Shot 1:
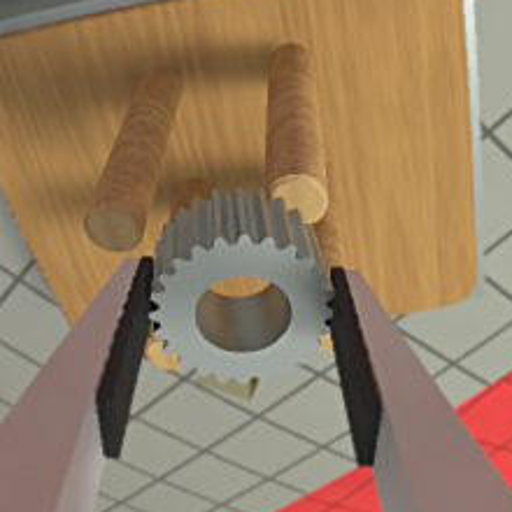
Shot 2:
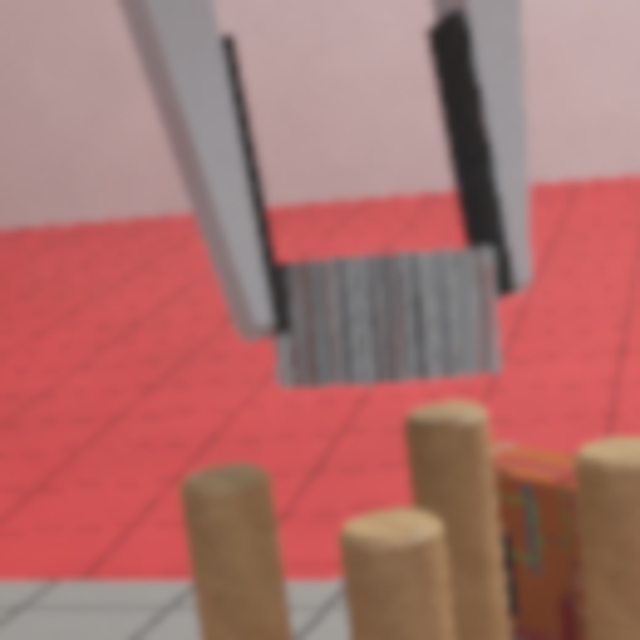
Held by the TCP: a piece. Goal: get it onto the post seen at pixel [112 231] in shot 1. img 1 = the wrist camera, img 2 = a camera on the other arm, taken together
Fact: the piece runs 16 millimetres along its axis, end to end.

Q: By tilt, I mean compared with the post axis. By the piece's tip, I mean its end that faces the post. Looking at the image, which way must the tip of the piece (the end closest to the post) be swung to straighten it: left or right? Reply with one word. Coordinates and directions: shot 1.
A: right
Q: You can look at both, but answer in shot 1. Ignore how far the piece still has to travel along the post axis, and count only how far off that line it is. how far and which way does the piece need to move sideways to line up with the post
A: 23.1 mm left
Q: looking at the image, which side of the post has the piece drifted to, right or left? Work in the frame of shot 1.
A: right
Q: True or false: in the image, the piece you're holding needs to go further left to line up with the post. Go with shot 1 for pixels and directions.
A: True
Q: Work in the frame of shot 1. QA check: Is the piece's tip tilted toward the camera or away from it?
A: The tip is tilted 10° away from the camera.
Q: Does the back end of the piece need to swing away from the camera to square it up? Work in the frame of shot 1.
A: Yes
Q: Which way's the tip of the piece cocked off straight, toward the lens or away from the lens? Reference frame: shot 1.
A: Away
